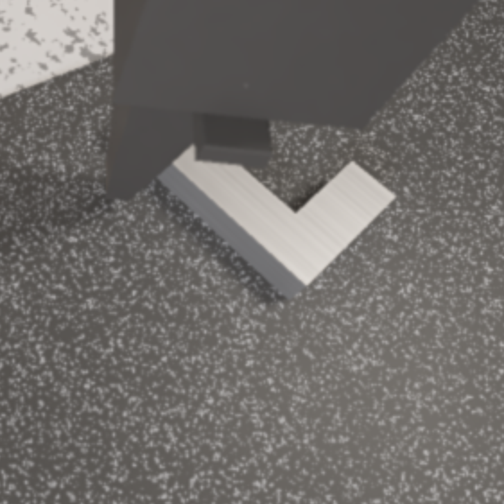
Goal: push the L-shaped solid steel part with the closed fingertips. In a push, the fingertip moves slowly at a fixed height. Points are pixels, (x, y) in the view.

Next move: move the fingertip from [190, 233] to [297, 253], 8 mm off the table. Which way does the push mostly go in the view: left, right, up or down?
right

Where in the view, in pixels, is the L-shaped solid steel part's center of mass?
[252, 198]

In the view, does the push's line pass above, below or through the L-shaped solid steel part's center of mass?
Below it

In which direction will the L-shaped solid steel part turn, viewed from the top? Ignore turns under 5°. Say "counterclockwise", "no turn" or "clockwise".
counterclockwise
